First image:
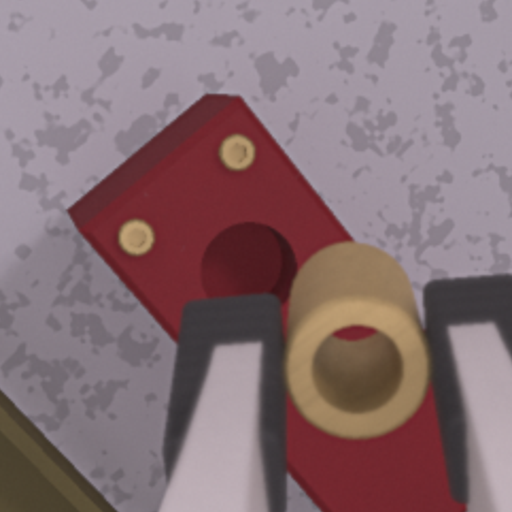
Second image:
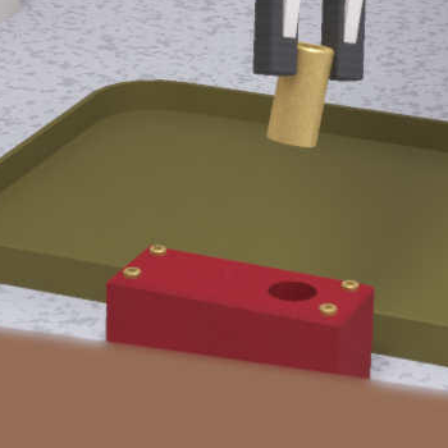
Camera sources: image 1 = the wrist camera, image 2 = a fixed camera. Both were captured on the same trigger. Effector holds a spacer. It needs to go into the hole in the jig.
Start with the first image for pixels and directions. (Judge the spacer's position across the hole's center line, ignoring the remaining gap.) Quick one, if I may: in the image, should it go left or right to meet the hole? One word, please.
left
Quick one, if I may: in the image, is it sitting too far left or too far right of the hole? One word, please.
right
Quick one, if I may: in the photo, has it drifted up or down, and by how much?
Up, 2 mm
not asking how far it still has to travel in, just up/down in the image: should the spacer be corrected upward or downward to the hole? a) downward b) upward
a
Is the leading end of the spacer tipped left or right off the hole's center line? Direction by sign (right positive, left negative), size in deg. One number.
13
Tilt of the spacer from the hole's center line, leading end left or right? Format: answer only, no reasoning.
Right
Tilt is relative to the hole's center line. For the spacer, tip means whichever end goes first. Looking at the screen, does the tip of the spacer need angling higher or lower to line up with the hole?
Lower
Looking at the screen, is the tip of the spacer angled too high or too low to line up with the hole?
Too high
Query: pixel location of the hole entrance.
(249,271)
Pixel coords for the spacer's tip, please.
(352,303)
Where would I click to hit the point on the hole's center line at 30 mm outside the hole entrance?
(292,303)
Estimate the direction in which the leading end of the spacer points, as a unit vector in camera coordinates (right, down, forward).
[-0.03, -0.28, 0.96]
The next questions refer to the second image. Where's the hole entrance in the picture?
(292,291)
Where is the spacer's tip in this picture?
(291,140)
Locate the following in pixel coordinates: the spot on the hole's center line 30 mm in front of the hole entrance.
(296,191)
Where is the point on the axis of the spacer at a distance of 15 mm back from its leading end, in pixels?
(301,87)
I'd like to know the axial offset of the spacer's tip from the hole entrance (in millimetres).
46
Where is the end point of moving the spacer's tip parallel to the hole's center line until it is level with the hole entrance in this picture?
(285,296)
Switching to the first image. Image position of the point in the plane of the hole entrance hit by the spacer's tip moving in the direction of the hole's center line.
(273,254)
